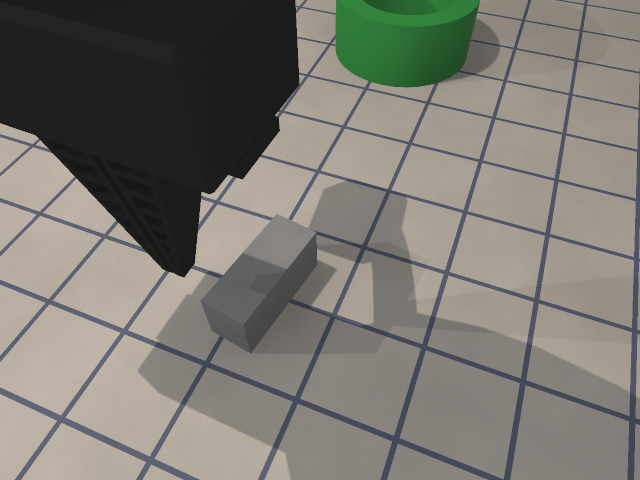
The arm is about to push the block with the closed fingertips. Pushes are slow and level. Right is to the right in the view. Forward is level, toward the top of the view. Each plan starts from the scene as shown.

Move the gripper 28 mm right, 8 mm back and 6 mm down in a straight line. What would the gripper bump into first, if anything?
Nothing

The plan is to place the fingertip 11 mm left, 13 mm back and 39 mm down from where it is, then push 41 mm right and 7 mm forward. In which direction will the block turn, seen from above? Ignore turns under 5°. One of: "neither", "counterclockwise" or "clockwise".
counterclockwise

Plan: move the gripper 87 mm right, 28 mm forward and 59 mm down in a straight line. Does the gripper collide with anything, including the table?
Yes.

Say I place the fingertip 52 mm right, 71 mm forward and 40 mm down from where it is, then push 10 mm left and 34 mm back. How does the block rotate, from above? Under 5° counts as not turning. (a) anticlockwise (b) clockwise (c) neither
c

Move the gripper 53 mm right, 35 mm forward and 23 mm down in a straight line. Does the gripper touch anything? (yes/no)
yes

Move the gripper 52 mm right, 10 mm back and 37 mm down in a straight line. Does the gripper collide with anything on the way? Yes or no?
Yes

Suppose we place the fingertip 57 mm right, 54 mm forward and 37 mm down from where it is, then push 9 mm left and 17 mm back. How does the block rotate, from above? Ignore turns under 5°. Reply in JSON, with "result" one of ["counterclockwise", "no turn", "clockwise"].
{"result": "no turn"}
